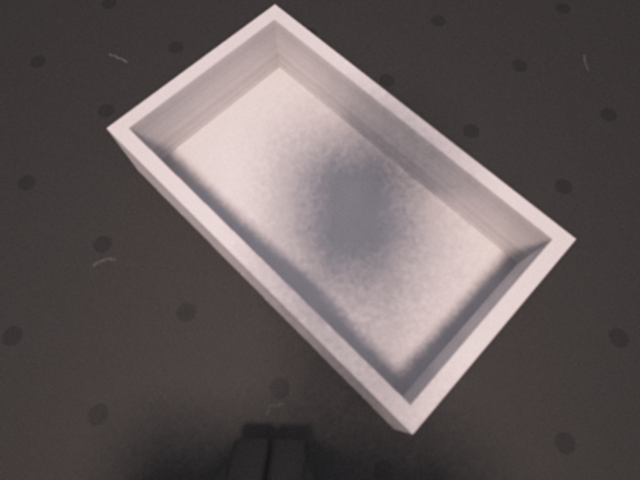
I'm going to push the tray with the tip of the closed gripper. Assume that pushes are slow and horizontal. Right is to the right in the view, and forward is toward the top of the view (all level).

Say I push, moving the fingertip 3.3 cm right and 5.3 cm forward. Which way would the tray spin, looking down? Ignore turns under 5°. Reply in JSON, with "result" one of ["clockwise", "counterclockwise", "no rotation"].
{"result": "counterclockwise"}

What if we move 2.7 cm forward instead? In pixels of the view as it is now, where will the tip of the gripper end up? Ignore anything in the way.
(275, 347)

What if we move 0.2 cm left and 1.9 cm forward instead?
(267, 379)

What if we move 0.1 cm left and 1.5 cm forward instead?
(270, 394)

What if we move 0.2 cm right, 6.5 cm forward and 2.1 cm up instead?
(283, 179)

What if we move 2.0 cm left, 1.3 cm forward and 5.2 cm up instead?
(101, 403)

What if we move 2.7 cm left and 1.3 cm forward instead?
(166, 403)
